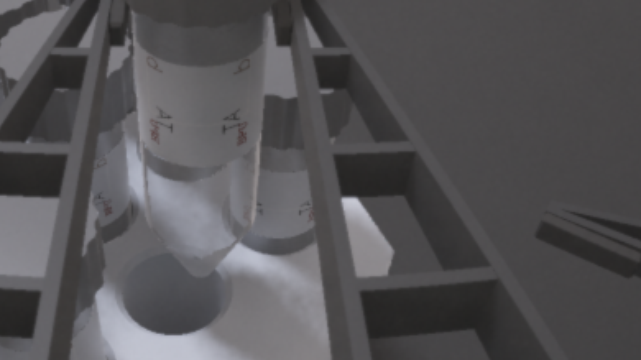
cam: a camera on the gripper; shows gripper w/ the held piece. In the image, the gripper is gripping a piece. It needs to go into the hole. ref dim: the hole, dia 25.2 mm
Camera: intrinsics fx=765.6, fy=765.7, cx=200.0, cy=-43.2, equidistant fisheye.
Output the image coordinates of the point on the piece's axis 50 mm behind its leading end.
(200, 115)
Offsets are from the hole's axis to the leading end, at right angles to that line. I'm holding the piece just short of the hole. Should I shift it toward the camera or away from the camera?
I should shift it toward the camera.
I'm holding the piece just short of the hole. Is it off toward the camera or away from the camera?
It's off away from the camera.
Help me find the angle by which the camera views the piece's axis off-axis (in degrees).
36°
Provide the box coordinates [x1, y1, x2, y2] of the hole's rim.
[121, 248, 225, 331]
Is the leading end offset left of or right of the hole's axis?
right
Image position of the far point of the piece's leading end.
(200, 257)
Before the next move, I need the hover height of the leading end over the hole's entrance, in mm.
4.3 mm
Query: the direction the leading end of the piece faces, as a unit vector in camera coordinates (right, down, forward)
[0.00, 0.86, 0.50]
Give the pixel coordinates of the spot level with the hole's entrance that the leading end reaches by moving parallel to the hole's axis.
(200, 277)
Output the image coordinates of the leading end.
(200, 267)
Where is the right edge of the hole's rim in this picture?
(225, 287)
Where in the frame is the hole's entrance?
(173, 288)
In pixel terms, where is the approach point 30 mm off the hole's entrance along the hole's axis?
(170, 209)
